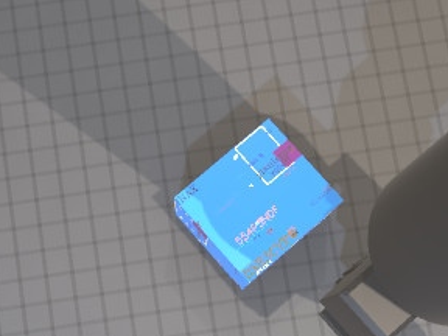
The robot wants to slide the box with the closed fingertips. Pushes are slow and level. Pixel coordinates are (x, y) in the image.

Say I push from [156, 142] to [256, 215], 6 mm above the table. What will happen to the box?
It slides along with almost no turn.
